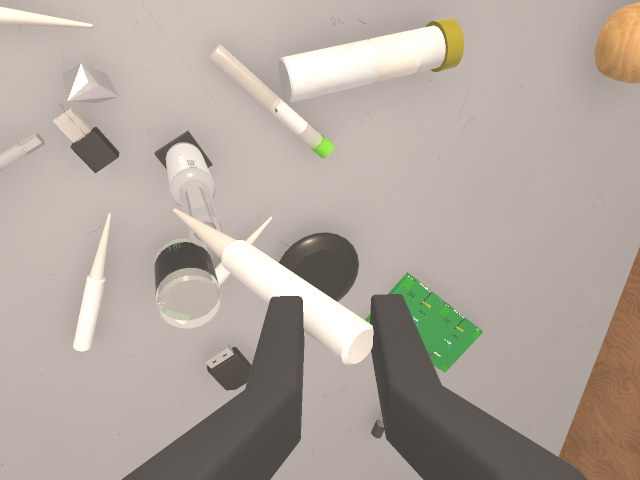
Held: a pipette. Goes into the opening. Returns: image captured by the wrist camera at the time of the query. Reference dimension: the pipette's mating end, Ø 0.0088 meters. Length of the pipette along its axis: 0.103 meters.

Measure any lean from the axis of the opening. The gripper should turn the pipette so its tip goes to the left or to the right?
So the tip goes to the right.
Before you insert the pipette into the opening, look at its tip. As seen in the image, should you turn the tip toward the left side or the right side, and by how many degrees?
The right side, 21 degrees
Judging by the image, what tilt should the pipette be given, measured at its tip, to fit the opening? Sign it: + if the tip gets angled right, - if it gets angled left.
21°
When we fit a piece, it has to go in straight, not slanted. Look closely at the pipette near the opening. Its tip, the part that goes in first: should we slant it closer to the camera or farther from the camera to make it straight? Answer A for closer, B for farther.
B
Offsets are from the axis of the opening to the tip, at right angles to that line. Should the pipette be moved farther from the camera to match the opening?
Yes
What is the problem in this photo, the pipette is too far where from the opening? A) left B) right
A
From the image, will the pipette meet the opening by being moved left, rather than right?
No
